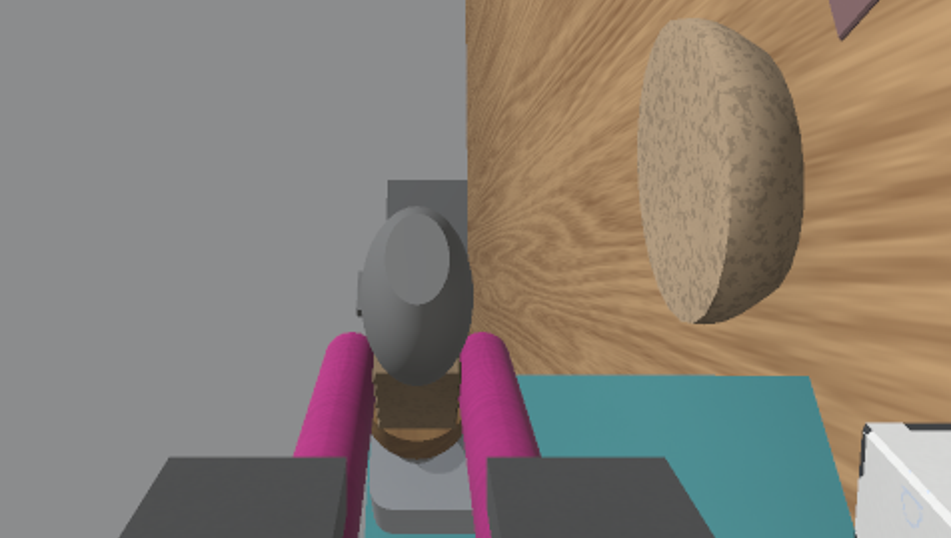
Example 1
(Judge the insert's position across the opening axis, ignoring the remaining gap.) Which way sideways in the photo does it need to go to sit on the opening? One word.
right
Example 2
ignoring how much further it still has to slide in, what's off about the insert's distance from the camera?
it's too close
